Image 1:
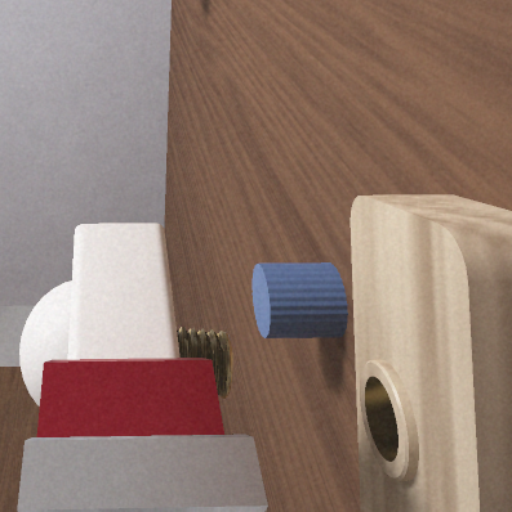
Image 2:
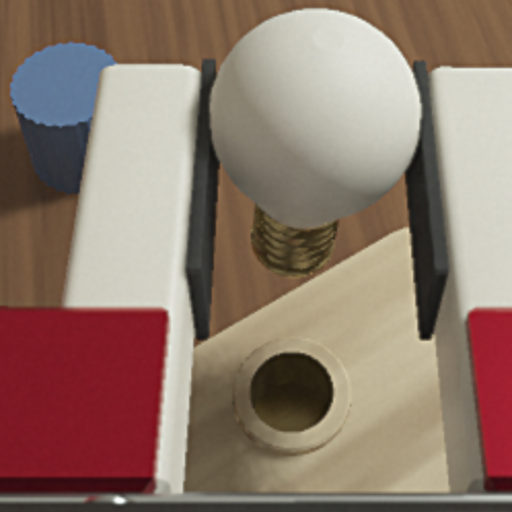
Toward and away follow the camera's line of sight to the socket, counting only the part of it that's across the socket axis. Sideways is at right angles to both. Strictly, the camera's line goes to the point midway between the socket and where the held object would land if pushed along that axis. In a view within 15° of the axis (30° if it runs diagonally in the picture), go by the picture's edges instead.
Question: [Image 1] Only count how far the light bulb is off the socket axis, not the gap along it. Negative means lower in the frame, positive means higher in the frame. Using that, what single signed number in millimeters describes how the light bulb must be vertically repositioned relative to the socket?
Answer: -8.9 mm

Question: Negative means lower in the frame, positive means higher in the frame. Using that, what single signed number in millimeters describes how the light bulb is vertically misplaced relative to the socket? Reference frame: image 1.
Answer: +8.9 mm

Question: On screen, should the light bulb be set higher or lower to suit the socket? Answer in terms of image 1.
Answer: lower

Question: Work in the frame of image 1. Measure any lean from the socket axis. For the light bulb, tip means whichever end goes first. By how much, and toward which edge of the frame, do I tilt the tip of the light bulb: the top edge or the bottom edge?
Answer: 6° toward the top edge

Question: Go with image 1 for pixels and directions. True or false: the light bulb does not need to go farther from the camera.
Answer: True

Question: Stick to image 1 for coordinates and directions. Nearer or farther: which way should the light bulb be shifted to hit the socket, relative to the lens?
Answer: Nearer
